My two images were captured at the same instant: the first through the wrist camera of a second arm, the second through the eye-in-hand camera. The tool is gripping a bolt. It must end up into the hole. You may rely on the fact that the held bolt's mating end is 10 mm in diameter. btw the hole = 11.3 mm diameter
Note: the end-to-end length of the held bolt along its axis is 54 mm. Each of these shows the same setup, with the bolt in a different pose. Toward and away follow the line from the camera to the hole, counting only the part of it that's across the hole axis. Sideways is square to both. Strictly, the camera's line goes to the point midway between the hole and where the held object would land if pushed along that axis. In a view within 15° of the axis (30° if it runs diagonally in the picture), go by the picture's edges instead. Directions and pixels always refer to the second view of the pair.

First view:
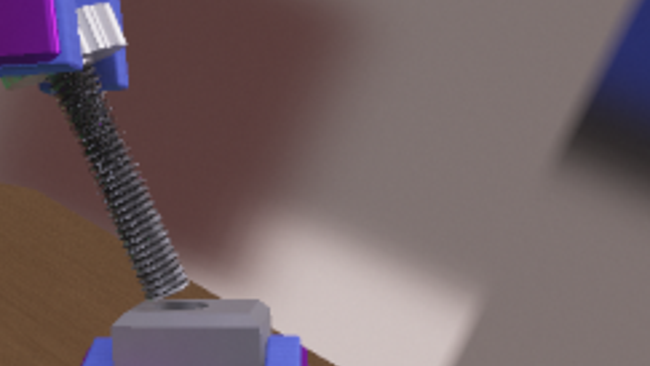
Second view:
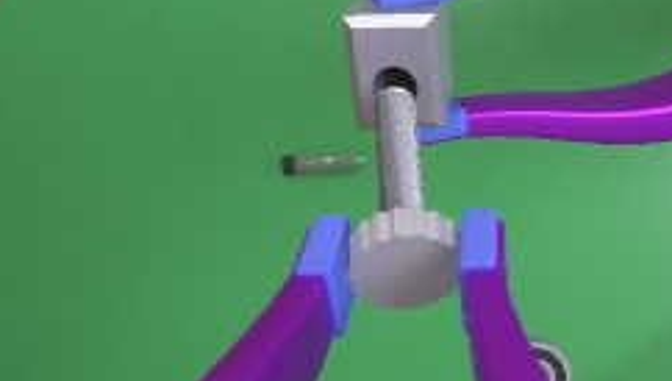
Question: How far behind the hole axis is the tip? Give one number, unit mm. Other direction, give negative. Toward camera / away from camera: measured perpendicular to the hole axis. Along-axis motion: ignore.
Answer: 2
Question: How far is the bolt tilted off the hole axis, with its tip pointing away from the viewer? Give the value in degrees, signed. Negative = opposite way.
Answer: -15.0
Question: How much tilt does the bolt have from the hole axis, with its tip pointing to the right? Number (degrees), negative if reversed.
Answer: -15.8
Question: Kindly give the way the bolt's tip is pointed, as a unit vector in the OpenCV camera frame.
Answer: [-0.14, -0.73, 0.67]

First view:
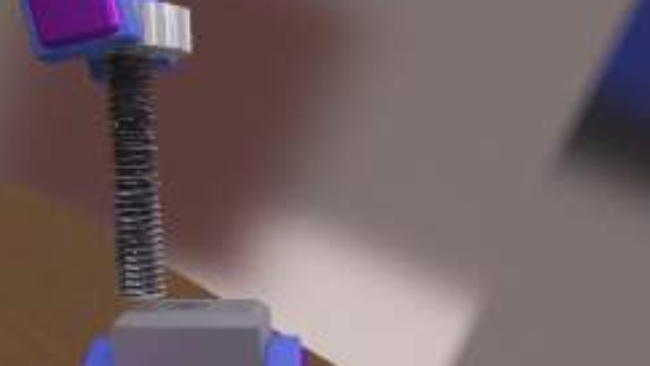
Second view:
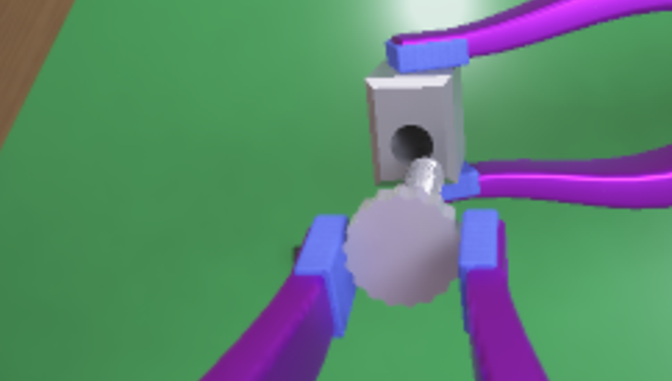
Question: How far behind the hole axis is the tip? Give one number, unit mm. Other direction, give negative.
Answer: 5
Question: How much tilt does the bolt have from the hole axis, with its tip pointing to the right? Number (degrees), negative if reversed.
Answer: -1.6
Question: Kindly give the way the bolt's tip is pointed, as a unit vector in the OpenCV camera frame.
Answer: [-0.01, -0.33, 0.95]

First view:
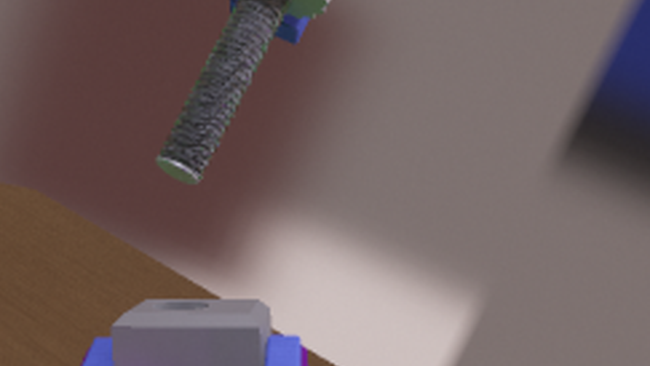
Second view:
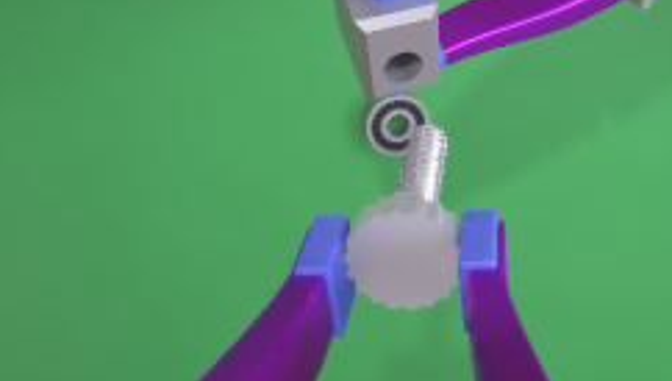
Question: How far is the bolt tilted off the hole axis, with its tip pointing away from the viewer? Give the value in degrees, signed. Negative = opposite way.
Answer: 29.1
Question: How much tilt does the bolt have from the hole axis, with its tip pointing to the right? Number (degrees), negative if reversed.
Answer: 14.4
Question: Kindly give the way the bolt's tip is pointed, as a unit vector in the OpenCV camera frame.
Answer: [0.01, -0.52, 0.86]

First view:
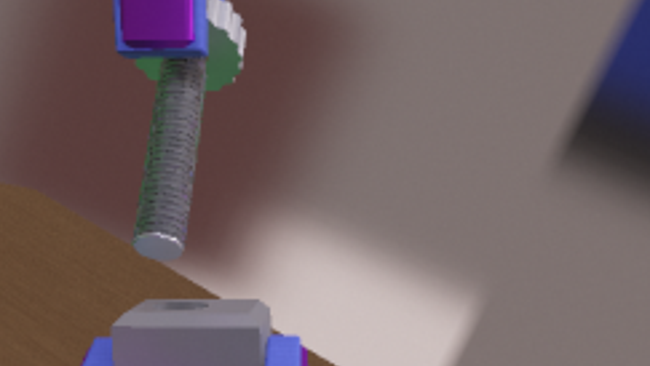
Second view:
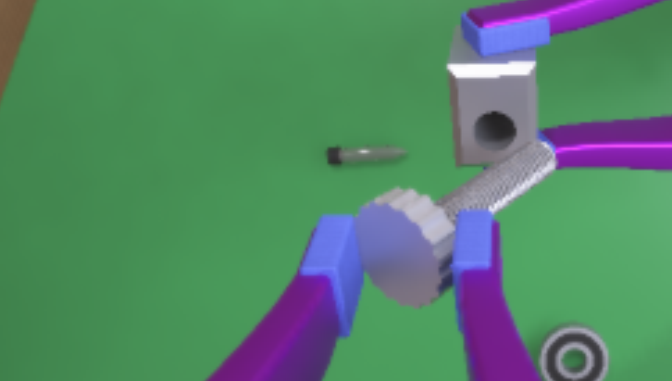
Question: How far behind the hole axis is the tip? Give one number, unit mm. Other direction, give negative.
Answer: 1
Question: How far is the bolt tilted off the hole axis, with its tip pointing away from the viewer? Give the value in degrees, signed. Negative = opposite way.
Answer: 1.3
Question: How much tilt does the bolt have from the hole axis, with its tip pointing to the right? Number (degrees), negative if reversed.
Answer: 34.5
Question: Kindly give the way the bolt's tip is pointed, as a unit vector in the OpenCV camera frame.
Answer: [0.57, -0.41, 0.71]
